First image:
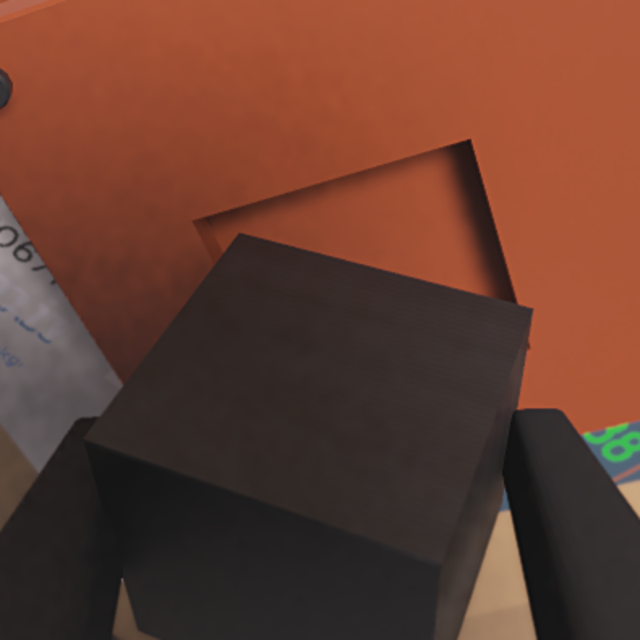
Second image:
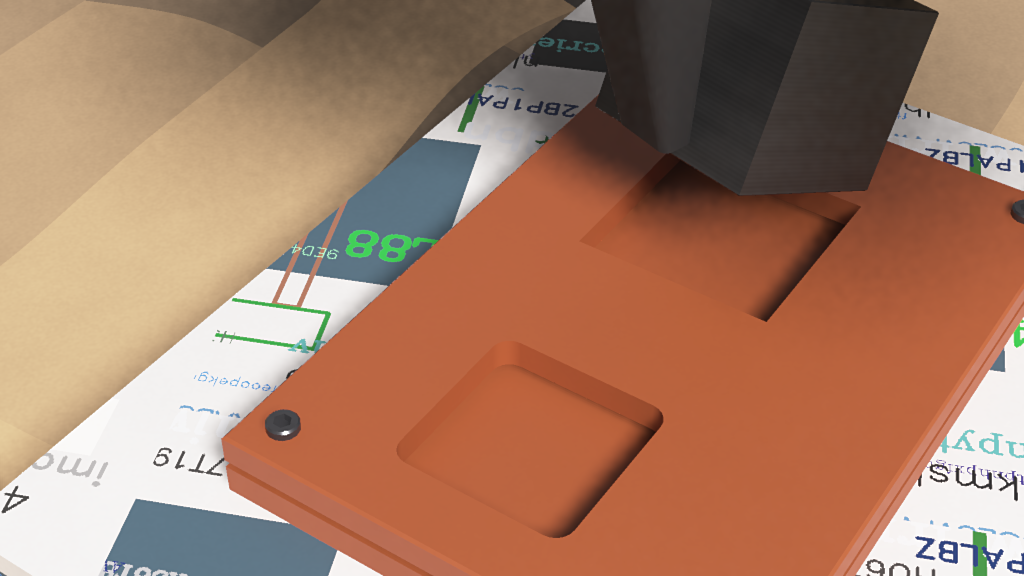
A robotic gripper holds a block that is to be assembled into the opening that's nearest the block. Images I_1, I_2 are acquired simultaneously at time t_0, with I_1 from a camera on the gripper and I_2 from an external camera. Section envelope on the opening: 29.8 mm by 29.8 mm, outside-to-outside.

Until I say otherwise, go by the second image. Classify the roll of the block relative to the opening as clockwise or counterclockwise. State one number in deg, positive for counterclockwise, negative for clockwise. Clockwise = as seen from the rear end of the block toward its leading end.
-18
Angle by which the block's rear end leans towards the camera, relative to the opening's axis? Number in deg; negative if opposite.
-21
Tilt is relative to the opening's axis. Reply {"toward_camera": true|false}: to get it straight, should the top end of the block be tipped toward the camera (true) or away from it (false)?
{"toward_camera": true}
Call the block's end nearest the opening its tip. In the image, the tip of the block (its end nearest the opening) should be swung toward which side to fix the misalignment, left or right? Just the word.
right
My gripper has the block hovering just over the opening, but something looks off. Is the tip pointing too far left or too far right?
Too far left.
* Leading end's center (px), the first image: [378, 373]
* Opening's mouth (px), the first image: [370, 288]
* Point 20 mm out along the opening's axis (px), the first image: [383, 423]
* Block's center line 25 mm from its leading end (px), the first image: [270, 589]
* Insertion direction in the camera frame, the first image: [-0.03, -0.59, 0.81]
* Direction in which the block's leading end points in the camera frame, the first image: [0.38, -0.60, 0.71]
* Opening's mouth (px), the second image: [722, 223]
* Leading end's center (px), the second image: [731, 149]
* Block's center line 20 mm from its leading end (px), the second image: [781, 13]
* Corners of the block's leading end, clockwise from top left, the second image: [594, 107], [724, 109], [866, 191], [738, 196]
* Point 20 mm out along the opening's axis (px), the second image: [735, 110]
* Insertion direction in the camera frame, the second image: [-0.01, 0.74, 0.67]
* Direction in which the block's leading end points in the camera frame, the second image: [-0.28, 0.88, 0.38]
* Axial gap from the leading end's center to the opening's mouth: 13.3 mm
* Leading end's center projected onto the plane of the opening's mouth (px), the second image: [722, 223]
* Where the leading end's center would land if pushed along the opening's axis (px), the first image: [370, 288]
